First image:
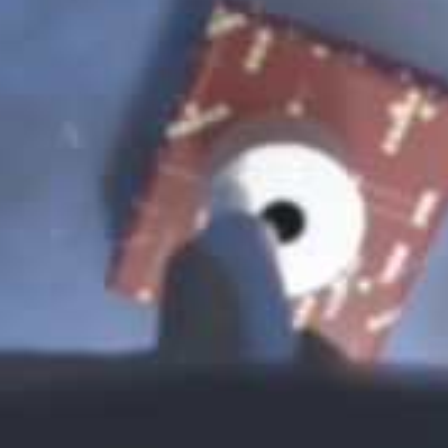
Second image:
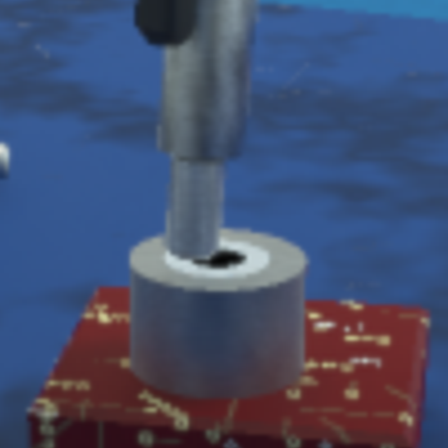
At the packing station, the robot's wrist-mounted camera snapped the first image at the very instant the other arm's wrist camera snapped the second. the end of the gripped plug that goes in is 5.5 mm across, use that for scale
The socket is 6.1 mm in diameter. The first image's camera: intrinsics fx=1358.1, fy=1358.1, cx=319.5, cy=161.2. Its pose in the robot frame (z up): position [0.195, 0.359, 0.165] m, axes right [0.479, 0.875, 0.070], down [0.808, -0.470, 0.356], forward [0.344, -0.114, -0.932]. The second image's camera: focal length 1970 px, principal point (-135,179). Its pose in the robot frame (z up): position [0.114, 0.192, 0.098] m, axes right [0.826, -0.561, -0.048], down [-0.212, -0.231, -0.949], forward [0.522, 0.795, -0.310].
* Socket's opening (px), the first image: (281,222)
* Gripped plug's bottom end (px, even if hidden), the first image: (226,197)
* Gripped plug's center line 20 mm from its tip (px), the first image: (242,294)
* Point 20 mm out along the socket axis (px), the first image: (290,302)
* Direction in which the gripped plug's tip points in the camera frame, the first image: [-0.14, -0.45, 0.88]
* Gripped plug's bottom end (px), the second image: (190,255)
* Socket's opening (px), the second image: (216,258)
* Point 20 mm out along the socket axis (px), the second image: (218,75)
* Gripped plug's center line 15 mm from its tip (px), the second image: (203,111)
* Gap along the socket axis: 3.0 mm
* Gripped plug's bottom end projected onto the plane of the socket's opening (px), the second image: (190,282)
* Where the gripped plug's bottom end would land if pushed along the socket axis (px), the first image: (226,187)

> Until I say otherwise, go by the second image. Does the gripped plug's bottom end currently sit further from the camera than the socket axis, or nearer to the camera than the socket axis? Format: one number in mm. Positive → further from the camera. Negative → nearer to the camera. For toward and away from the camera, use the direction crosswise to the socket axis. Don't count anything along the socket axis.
-7.1

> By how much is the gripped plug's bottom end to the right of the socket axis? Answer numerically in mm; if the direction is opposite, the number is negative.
-2.7

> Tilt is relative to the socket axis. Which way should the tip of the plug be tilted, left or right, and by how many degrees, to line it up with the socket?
Right, 5 degrees

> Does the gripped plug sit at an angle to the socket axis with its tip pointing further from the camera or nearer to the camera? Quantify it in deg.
Nearer, 5 degrees

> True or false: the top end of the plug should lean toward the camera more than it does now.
True
